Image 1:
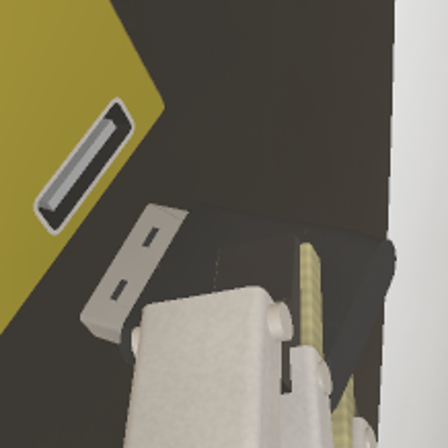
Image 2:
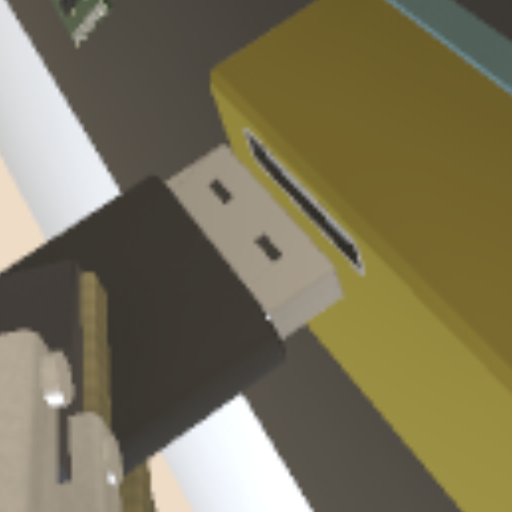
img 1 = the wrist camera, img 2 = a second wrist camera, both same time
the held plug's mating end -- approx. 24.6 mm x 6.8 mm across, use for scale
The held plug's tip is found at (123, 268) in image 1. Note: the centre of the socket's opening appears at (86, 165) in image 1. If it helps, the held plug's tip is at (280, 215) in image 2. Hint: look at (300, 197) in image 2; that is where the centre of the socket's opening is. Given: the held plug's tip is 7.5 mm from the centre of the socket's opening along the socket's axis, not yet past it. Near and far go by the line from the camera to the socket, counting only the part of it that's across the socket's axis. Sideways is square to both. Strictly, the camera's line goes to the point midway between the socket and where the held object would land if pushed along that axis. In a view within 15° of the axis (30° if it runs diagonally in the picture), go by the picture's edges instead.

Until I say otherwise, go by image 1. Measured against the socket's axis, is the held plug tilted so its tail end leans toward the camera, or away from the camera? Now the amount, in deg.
Away, 0.3 deg

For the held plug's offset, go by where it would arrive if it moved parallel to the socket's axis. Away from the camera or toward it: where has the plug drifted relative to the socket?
Away from it

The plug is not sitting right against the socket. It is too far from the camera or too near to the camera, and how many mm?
Too far from the camera, by 7.1 mm.

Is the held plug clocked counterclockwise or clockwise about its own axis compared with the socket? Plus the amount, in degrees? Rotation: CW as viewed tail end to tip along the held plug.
Counterclockwise, 3.0 deg

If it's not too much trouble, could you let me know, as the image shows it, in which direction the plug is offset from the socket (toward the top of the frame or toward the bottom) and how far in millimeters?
Toward the bottom of the frame, 15.5 mm

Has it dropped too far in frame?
Yes
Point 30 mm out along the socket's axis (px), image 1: (230, 196)
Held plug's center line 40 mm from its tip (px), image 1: (332, 320)
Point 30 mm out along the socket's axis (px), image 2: (123, 320)
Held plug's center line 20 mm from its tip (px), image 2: (147, 305)
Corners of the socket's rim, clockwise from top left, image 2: (245, 128), (354, 242), (362, 272), (255, 158)
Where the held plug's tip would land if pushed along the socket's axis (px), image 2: (328, 181)
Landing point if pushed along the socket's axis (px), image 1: (90, 258)
